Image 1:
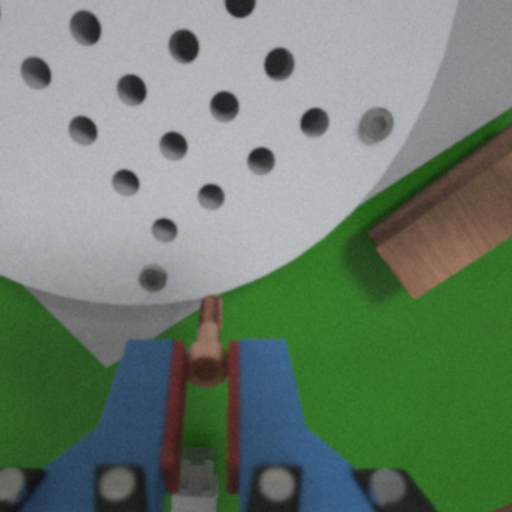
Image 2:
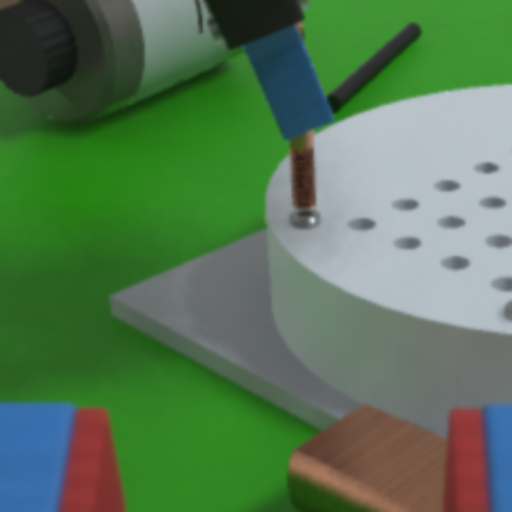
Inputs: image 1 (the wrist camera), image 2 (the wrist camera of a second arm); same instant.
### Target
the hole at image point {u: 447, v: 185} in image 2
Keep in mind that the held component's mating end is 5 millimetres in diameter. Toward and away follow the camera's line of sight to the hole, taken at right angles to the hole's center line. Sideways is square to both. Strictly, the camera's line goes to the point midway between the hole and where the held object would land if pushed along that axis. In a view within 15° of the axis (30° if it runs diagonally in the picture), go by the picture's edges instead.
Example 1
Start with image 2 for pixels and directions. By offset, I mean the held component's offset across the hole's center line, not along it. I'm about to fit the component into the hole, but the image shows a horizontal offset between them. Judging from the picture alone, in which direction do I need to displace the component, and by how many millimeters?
Right, 30 mm.
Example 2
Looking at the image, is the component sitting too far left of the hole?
Yes
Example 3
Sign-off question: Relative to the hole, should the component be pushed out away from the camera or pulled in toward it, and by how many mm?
Out away from the camera, 32 mm
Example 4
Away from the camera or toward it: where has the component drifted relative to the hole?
Toward it
